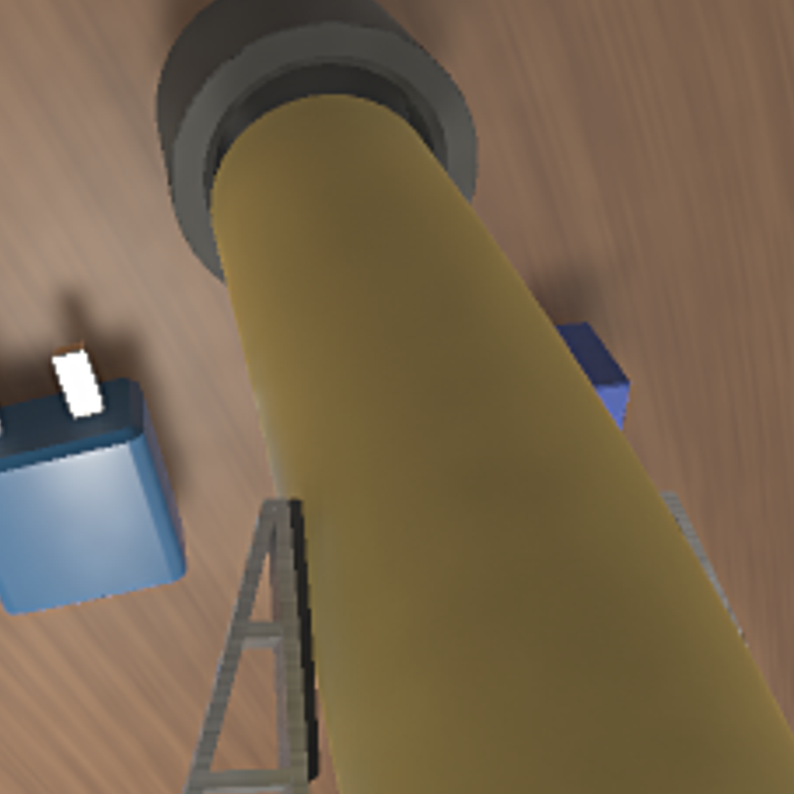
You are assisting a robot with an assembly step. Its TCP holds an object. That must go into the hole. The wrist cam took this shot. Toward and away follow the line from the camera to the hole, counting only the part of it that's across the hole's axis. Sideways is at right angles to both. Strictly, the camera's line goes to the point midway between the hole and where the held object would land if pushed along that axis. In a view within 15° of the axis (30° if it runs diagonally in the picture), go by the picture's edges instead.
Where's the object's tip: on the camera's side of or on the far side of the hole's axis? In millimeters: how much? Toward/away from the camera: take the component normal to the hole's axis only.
Far side, 0.8 mm
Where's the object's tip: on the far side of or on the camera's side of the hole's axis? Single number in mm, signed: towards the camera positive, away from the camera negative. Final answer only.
-0.8
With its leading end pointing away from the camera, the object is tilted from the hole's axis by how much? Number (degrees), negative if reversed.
0
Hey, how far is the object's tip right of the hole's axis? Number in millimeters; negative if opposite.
-2.5
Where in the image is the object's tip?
(326, 204)
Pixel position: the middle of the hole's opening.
(328, 175)
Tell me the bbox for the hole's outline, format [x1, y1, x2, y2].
[215, 67, 437, 275]
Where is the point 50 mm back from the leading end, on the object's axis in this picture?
(403, 373)
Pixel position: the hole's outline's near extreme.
(279, 80)
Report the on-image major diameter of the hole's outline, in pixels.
224 px
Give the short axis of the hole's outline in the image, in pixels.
205 px
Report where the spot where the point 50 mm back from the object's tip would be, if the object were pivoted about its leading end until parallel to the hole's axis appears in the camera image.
(403, 371)
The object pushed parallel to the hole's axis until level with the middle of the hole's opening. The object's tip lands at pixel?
(317, 186)
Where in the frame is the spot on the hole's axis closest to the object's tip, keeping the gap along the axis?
(337, 193)
